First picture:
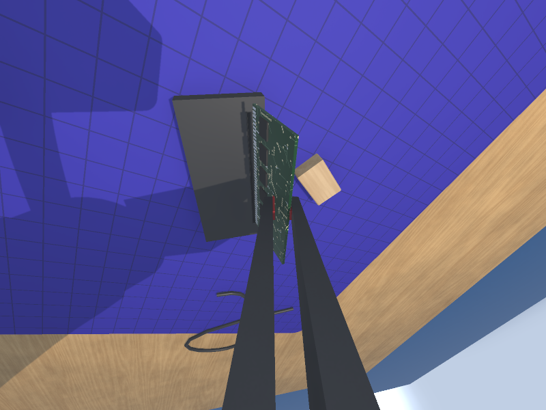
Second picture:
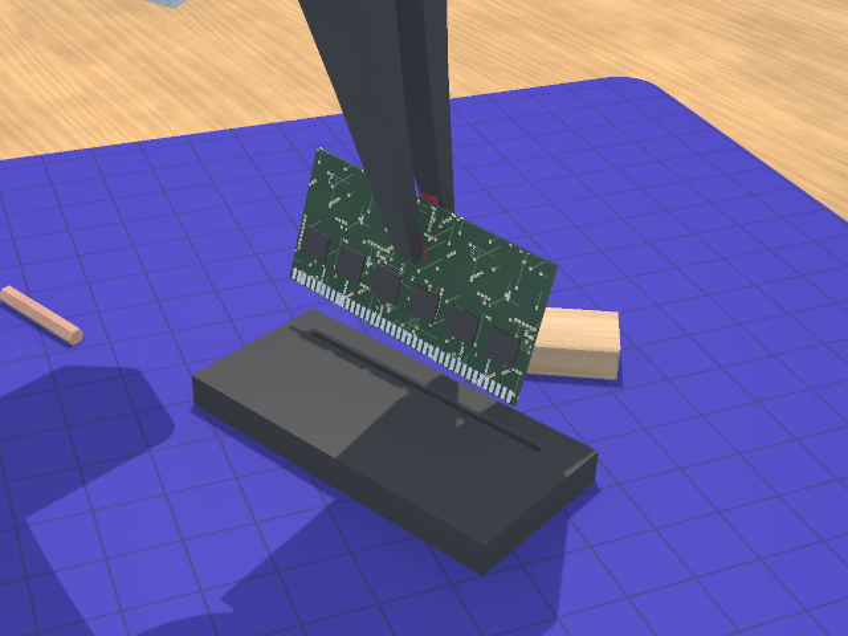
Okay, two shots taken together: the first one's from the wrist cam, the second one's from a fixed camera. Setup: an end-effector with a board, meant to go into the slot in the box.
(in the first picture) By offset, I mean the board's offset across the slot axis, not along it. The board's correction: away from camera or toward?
Away from the camera.

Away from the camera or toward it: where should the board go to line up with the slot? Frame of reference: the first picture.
Away from it

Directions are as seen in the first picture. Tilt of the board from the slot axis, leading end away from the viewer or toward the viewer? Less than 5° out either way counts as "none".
Toward

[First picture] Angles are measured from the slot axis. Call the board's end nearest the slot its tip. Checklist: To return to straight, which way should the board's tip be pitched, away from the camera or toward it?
The tip should be pitched 7° away from the camera.
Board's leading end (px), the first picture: (255, 174)
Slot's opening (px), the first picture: (252, 177)
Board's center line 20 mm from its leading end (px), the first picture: (269, 191)
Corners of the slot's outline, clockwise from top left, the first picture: (247, 115), (250, 115), (255, 221), (253, 222)
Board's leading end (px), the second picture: (396, 338)
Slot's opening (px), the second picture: (419, 385)
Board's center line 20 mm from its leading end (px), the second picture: (412, 274)
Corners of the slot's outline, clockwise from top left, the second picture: (312, 333), (317, 331), (538, 444), (533, 447)
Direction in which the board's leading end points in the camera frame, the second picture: [-0.23, 0.89, 0.39]
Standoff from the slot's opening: 12 mm
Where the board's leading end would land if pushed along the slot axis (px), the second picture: (395, 372)
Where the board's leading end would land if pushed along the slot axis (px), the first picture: (252, 165)

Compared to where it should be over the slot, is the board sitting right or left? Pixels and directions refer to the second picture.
left

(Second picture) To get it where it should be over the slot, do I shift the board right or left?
right
